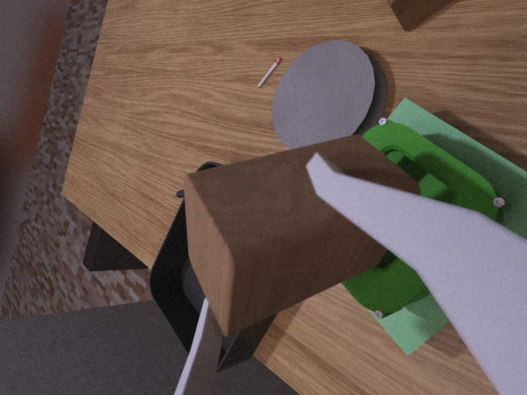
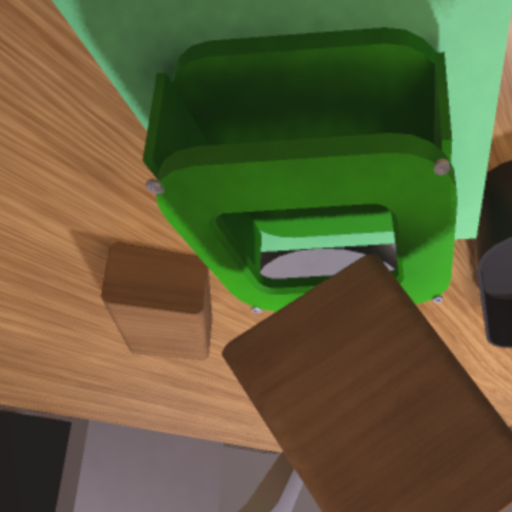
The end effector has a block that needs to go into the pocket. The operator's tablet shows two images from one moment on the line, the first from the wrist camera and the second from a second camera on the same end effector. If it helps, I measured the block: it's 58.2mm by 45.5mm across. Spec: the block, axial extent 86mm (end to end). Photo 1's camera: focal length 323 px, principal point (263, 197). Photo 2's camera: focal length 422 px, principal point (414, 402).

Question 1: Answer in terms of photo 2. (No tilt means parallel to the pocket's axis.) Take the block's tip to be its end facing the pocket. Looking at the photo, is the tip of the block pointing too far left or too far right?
It's pointing too far left.
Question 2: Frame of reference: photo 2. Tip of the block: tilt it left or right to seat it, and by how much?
Right by 32°
